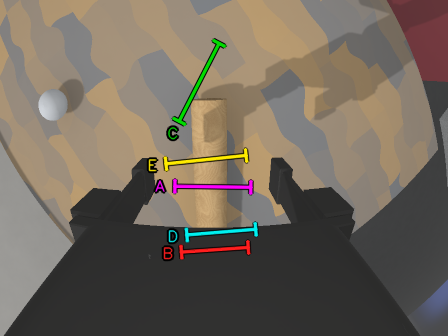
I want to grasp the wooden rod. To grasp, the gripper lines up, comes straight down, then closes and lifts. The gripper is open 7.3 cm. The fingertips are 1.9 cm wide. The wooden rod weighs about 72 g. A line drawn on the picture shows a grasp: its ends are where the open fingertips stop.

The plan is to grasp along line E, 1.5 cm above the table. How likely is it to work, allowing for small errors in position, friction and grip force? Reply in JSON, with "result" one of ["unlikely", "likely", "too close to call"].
{"result": "likely"}
